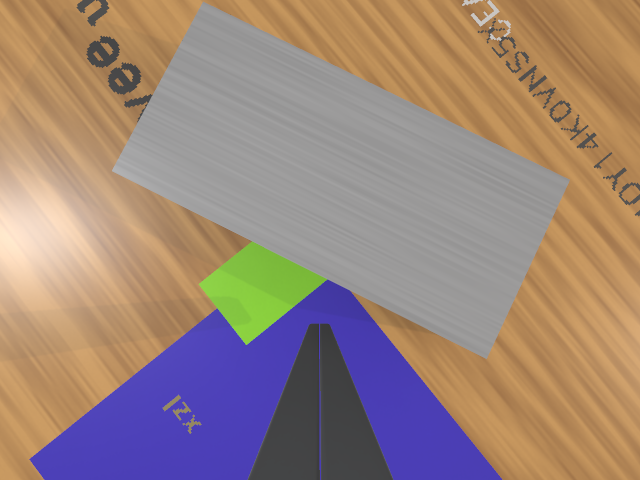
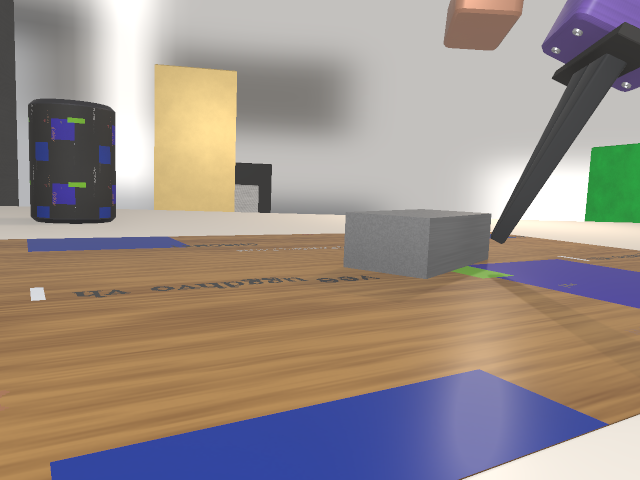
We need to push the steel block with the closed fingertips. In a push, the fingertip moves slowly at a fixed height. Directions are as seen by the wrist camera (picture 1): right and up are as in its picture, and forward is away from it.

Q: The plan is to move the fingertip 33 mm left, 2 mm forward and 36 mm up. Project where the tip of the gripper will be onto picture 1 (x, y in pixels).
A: (200, 202)

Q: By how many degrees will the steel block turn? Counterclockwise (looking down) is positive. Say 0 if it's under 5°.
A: -6
